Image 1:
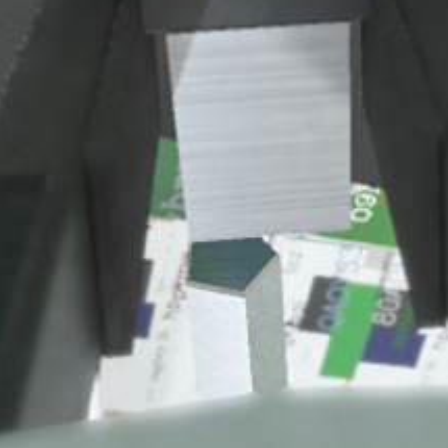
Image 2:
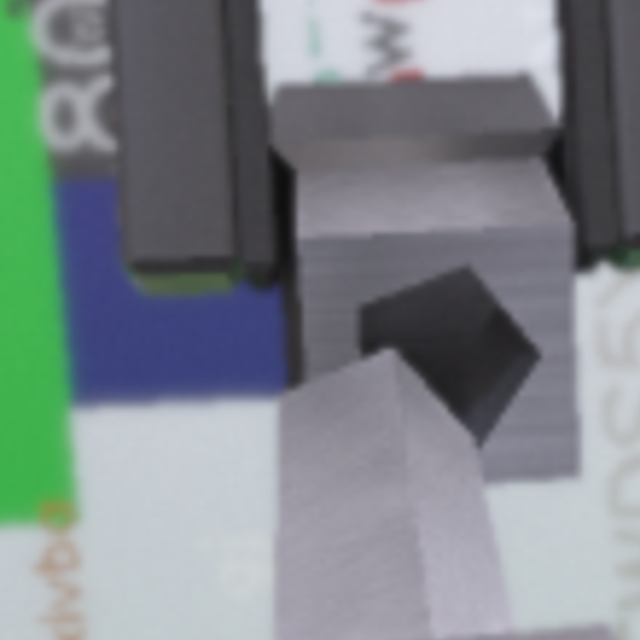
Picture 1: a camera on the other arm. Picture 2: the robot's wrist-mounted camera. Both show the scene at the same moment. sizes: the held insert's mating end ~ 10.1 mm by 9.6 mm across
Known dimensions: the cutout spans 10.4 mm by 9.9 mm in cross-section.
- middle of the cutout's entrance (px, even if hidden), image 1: [267, 179]
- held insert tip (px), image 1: [229, 256]
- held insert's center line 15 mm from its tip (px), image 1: [237, 352]
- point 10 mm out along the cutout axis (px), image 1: [271, 252]
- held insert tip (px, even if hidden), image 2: [368, 446]
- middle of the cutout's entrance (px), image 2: [442, 360]
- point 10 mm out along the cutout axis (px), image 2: [450, 400]
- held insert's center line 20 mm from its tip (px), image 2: [378, 548]
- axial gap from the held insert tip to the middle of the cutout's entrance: 12.0 mm
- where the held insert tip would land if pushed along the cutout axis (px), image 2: [363, 395]
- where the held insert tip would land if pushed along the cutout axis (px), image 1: [221, 170]
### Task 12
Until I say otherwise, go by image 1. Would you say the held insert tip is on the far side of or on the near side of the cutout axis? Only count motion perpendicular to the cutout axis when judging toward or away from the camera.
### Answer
far side
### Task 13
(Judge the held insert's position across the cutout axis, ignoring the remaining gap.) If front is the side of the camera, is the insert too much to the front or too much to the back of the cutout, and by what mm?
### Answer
Too much to the back, 1.8 mm.
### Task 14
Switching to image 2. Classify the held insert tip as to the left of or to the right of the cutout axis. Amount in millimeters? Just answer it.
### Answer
4.3 mm left
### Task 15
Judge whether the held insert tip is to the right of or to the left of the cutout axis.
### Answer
left
